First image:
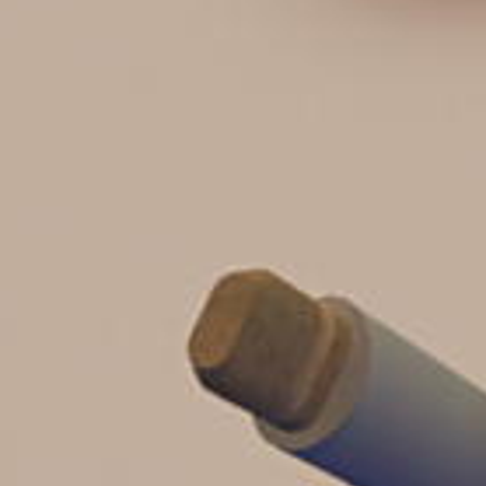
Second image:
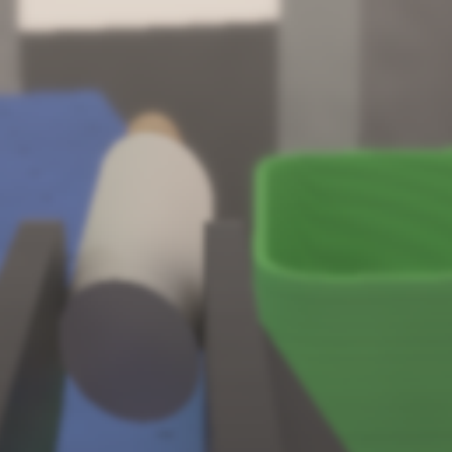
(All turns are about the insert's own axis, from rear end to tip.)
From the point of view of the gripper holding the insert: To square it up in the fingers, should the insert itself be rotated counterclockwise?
no
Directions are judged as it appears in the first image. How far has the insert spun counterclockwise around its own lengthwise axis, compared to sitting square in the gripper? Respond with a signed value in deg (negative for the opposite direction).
-24.3
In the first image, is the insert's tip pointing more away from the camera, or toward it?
toward
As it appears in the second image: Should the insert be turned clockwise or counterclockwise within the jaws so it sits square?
clockwise
